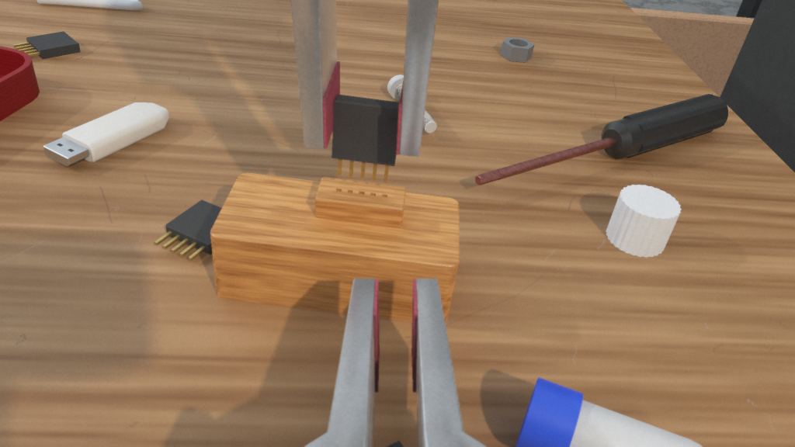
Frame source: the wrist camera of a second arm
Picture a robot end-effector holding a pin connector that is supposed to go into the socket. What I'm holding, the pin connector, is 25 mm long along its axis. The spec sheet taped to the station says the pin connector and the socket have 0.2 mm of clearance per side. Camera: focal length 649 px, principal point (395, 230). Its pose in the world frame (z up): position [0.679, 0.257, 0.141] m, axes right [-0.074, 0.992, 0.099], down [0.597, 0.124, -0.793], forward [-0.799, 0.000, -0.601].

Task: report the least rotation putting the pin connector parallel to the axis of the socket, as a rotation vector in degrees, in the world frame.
[0, 0, 0]

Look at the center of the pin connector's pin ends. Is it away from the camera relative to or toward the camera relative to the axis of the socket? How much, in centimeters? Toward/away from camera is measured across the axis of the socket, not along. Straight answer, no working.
Away, 0.2 cm

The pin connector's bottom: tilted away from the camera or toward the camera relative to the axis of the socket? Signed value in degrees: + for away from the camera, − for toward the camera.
0

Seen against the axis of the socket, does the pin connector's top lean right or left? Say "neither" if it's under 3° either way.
neither

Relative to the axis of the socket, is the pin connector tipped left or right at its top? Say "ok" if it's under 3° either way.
ok

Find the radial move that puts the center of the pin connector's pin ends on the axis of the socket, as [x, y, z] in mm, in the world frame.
[1.6, 0.3, 0.0]

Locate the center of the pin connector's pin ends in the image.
(362, 178)

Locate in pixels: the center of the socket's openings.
(361, 192)

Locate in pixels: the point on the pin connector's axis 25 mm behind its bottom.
(368, 102)

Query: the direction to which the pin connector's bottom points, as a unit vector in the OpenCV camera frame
[-0.10, 0.79, 0.60]

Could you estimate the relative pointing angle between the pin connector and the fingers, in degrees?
3°

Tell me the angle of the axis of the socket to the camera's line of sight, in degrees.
56°

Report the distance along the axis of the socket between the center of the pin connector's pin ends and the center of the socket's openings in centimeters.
0.4 cm

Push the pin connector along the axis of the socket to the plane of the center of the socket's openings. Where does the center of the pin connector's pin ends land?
(361, 189)
